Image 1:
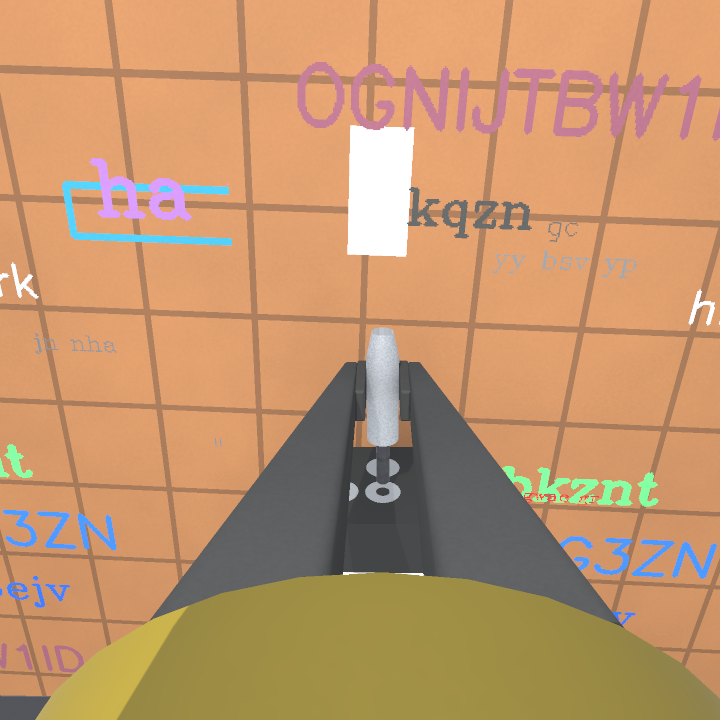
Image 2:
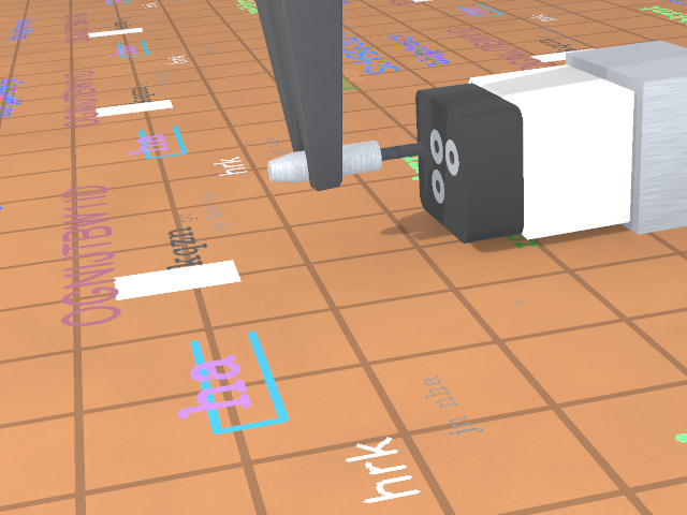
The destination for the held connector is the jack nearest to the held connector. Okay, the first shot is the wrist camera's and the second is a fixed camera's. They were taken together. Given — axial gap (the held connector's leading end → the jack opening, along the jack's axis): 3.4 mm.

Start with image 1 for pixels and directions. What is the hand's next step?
It's lined up and straight, so push it straight in.
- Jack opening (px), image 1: (382, 491)
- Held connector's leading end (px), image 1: (382, 481)
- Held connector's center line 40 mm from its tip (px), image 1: (382, 347)
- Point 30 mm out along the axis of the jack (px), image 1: (382, 395)
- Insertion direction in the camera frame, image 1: [0.02, 0.91, 0.41]
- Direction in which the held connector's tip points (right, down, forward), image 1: [0.02, 0.91, 0.41]
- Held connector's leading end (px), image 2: (425, 148)
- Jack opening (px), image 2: (436, 146)
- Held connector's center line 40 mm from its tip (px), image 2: (284, 169)
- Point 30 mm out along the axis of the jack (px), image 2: (332, 162)
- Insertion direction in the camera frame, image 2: [0.96, -0.17, 0.23]
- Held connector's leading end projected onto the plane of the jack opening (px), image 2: (436, 146)
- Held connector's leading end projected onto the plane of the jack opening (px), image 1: (382, 492)
